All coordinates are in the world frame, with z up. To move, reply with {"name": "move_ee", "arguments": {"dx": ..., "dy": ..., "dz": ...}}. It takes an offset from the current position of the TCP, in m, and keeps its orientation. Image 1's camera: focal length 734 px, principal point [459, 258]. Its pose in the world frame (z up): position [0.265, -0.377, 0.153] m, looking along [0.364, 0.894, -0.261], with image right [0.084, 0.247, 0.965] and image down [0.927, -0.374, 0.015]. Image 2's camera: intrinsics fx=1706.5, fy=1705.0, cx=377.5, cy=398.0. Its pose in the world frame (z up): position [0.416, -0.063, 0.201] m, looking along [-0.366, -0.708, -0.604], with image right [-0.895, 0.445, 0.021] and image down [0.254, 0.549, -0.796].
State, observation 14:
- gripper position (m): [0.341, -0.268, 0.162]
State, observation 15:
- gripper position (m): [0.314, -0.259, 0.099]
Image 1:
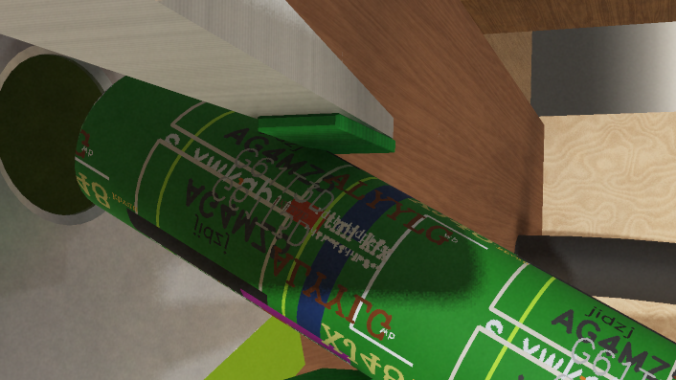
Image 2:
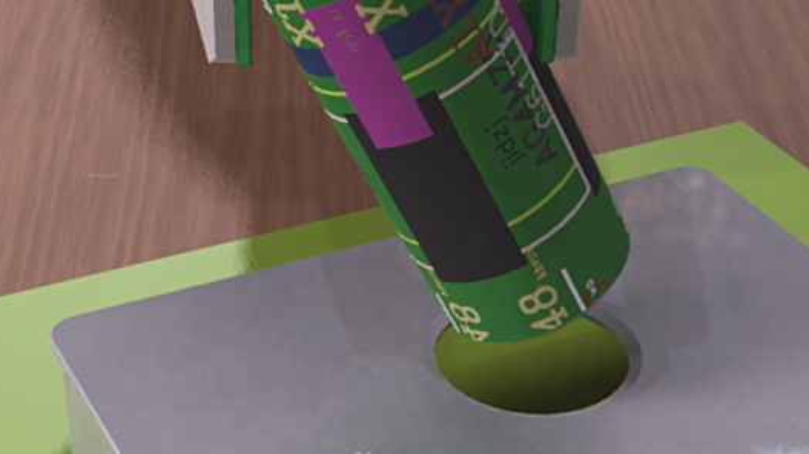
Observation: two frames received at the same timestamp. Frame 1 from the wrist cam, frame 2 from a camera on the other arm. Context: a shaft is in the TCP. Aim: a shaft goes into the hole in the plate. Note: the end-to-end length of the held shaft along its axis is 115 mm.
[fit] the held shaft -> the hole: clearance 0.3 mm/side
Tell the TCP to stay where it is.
{"name": "move_ee", "arguments": {"dx": 0.000, "dy": 0.000, "dz": 0.000}}
